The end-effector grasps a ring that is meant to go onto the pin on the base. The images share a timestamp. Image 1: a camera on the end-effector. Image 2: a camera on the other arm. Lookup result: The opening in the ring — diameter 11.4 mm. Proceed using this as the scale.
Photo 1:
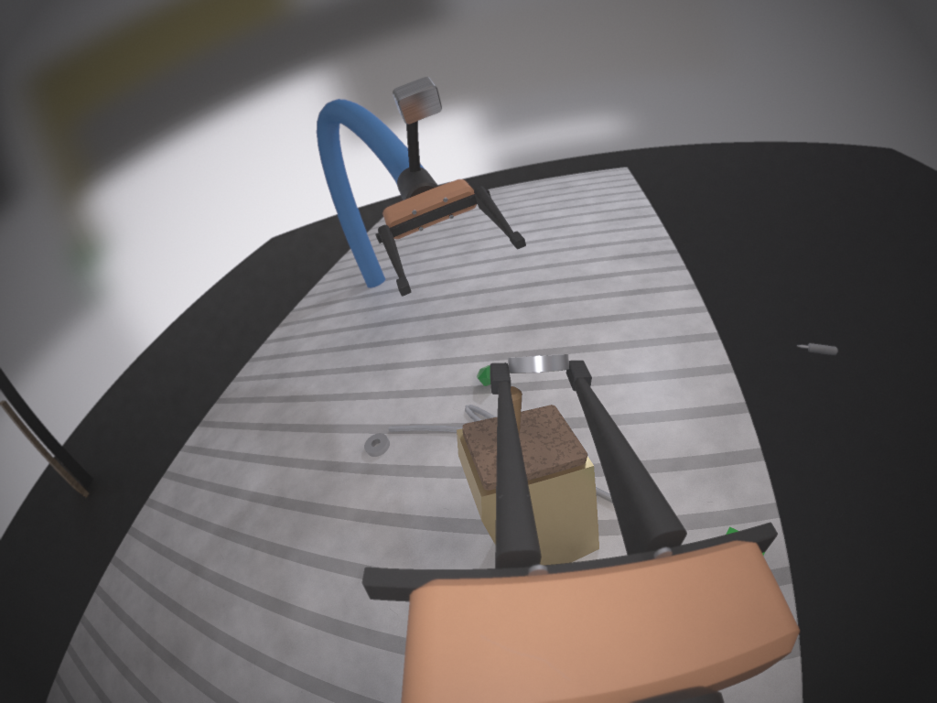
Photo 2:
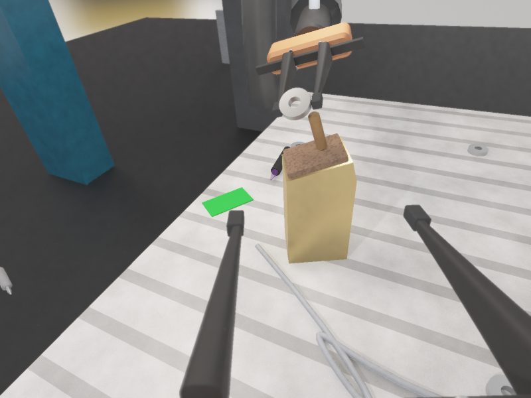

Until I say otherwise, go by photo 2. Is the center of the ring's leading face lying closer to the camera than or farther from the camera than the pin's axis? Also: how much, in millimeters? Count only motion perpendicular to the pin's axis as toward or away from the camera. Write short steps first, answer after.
Photo 2: leading end at [296, 106], pin at [313, 113]
Photo 1: leading end at [539, 371], pin at [511, 390]
Let g be the gap along the axis, d the offset away from photo 2's camera, and s the offset to the right in photo 2
s ≈ -12.9 mm
In photo 2 it looks 10.4 mm out along the axis: 0.9 g + 0.43 d + 0.01 s = 10.4
In photo 1 it looks 9.7 mm out along the axis: 0.79 g - 0.58 d - 0.21 s = 9.7
Solving: g = 10.6 mm, d = 2.4 mm
Answer: 2.4 mm farther
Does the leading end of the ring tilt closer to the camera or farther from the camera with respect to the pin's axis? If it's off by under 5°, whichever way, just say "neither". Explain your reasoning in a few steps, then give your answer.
If it were straight, the ring would be seen about 66° from end-on
It's seen about 34° from end-on
Its tail end leans 66 - 34 = 32° closer to the camera, so its leading end points farther from the camera
Answer: Farther
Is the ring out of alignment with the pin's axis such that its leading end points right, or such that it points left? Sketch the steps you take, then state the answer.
Leading end at [296, 106]
10 mm back along its center line: [293, 100]
If it were straight, that would be at [293, 96]
The difference has a component of 1.1 px left
At about 1.13 px/mm, that's 1.1 / 1.13 = 1.0 mm
Its tail end leans asin(1.0 / 10) = 6° that way, so its leading end points right
Answer: Right
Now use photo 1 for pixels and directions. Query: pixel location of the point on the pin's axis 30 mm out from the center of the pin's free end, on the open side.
[513, 337]
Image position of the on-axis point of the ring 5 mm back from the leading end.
[538, 360]
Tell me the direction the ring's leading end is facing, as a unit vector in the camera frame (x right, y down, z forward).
[0.06, 1.00, -0.01]
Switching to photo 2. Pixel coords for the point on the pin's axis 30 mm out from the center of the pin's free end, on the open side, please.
[305, 82]
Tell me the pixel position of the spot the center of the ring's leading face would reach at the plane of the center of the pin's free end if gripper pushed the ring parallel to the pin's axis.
[299, 116]
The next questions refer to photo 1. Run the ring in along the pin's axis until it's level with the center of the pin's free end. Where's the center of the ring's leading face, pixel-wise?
[537, 388]
